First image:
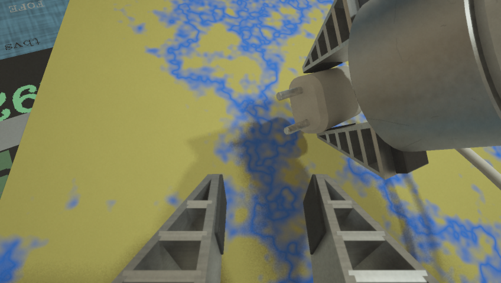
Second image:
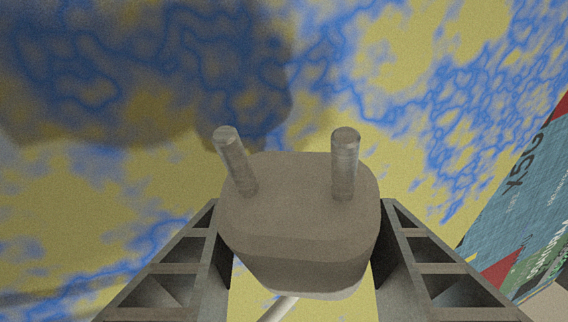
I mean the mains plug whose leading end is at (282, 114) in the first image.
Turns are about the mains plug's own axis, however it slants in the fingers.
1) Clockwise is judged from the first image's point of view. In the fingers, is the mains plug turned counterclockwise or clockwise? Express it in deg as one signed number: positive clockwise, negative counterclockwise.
8
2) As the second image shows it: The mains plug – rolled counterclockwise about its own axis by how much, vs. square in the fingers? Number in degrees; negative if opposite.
-8
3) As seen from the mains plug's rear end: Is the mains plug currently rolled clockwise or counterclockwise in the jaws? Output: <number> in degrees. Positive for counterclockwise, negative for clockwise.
8
